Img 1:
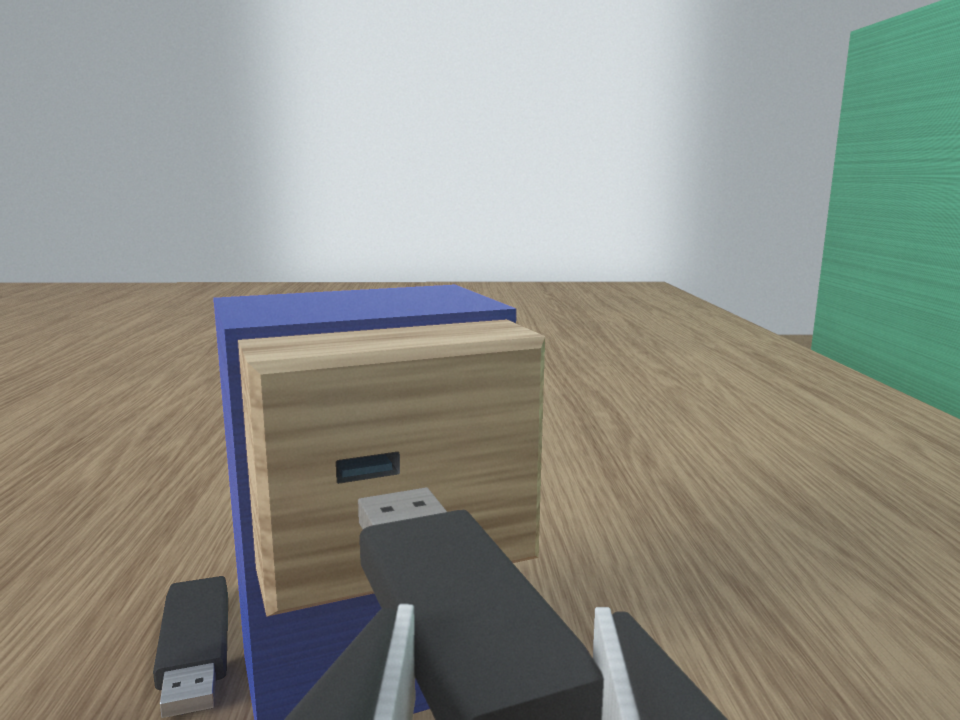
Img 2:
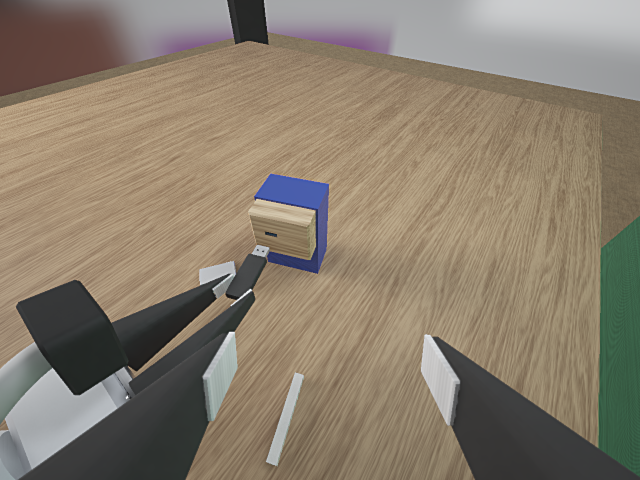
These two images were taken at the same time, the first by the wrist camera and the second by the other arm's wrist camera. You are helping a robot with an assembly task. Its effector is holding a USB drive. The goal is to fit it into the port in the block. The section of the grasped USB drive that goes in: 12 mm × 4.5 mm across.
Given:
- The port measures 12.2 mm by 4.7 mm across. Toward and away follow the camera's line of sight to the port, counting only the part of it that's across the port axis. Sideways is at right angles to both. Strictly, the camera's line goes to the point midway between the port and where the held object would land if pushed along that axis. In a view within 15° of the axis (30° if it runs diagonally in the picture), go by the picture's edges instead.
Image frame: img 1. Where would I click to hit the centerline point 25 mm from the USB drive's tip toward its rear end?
(444,581)
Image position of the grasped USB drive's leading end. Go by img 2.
(263,247)
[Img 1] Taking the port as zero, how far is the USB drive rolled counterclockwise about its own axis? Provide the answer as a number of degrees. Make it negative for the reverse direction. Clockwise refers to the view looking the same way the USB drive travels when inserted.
0
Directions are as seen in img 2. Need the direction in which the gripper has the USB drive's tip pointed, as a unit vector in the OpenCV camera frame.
[0.28, -0.71, 0.65]
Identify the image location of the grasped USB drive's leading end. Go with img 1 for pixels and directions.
(393,504)
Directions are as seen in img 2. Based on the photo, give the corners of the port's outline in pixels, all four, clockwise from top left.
(264,231), (276,234), (277,237), (265,234)
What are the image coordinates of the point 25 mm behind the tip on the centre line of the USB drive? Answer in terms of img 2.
(251,269)
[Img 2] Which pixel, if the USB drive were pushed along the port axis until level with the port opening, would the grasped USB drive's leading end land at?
(271,234)
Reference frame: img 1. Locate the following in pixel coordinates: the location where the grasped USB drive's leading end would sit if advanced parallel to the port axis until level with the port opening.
(368,467)
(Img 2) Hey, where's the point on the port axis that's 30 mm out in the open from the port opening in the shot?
(257,258)
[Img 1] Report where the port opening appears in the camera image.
(368,467)
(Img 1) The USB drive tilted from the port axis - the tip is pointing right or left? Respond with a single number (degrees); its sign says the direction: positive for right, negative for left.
0
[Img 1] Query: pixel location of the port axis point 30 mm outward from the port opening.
(417,540)
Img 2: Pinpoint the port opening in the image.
(271,234)
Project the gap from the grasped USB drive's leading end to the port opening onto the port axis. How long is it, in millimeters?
17 mm
